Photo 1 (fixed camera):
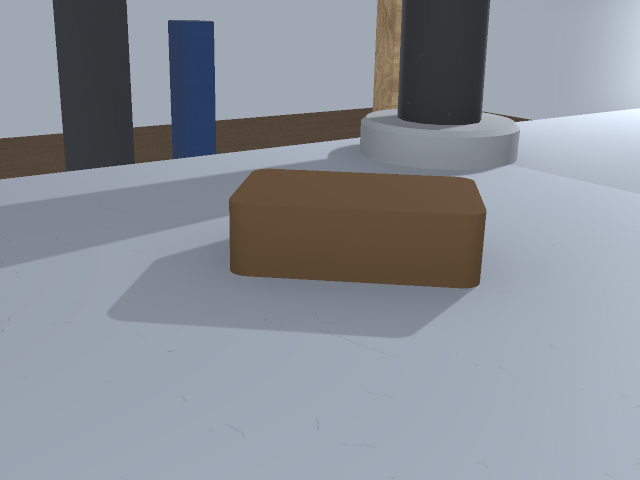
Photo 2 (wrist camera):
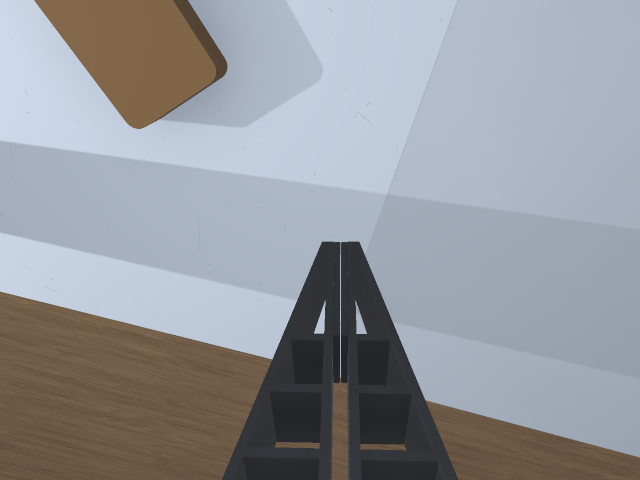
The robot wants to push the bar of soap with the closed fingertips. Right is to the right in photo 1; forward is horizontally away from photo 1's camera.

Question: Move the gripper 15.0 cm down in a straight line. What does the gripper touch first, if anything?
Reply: The table
